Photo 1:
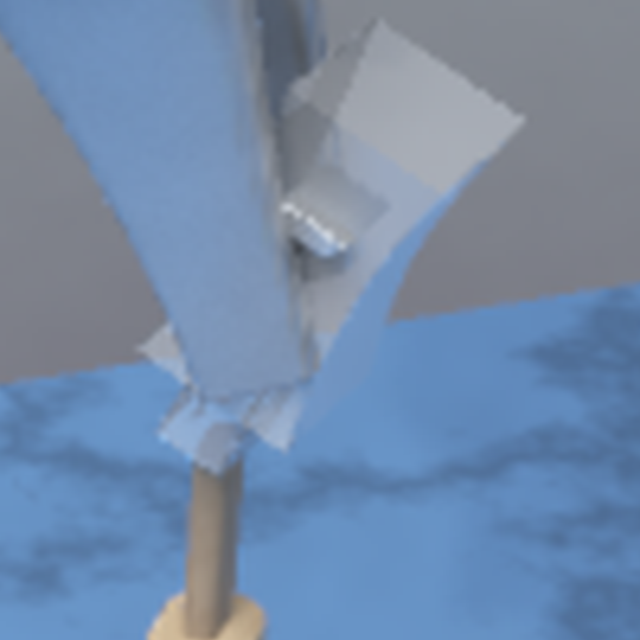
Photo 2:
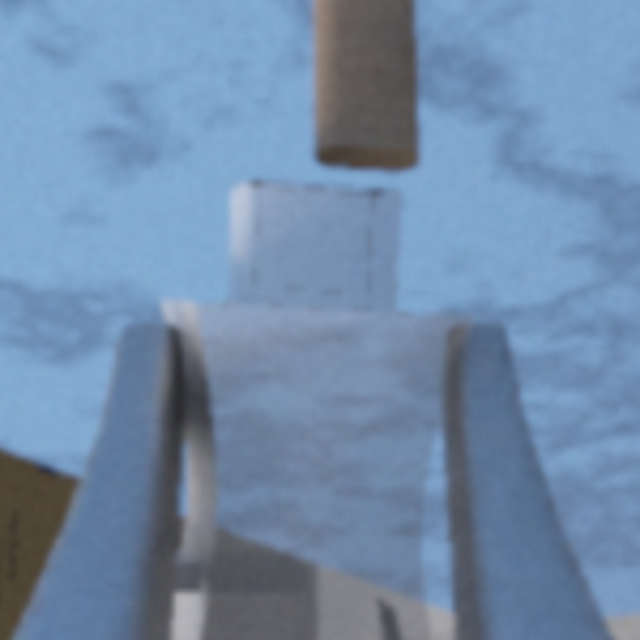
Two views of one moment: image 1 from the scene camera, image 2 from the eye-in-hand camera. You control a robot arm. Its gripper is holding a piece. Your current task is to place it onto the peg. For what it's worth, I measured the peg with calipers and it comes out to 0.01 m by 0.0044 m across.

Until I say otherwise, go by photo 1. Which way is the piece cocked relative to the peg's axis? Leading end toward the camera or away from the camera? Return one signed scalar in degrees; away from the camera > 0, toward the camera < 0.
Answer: 6
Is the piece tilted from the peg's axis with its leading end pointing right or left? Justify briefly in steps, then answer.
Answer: Leading end at [211, 433]
30 mm back along its center line: [331, 235]
If it were straight, that would be at [227, 196]
The difference has a component of 106.1 px right
At about 9.03 px/mm, that's 106.1 / 9.03 = 11.7 mm
Its rear end leans asin(11.7 / 30) = 23° that way, so its leading end points left
Answer: left
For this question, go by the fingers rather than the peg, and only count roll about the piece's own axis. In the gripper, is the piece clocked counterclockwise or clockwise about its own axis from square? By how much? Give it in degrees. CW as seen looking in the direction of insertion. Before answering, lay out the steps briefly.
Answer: Across its leading end, its midline runs from [180, 411] to [242, 456]
Square in the fingers, that would run from [177, 415] to [245, 452]
So it's rolled about 14° clockwise
Answer: clockwise, 14°
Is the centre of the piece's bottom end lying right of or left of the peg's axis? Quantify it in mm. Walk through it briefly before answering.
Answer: Leading end at [211, 433], peg at [220, 440]
Gap along the axis ≈ 3.3 mm
Pushed straight on, it lands at [209, 459]
Its miss has a component of 9.4 px left
Scale that way ≈ 8.71 px/mm
Offset = 9.4 / 8.71 = 1.1 mm
Answer: left, 1.1 mm
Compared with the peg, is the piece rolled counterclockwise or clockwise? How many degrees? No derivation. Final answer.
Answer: clockwise, 8°
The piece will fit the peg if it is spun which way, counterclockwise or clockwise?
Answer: counterclockwise
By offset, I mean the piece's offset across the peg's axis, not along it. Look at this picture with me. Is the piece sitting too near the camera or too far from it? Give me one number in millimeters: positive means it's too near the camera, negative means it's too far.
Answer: +4.7 mm
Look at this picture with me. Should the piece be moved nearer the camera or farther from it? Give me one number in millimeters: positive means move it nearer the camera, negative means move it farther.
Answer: -4.7 mm
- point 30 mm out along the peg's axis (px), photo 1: [236, 206]
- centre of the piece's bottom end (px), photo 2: [316, 187]
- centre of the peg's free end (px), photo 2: [367, 158]
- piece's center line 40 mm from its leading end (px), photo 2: [296, 612]
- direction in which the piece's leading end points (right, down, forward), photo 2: [0.05, -1.00, -0.08]
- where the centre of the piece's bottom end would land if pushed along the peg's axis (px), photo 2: [316, 156]
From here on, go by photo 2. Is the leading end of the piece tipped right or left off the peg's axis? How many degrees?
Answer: right, 3°
